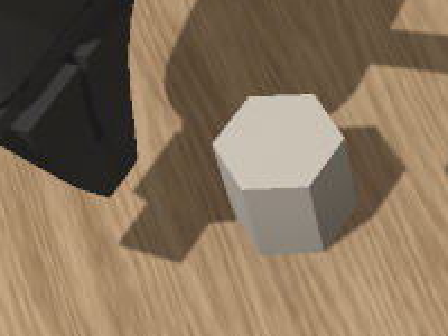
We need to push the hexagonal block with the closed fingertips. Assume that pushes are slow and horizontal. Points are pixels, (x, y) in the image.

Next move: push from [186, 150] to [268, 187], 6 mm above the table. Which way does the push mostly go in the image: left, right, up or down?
right

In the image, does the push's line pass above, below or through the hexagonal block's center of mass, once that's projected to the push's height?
Through it

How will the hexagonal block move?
It slides along with almost no turn.
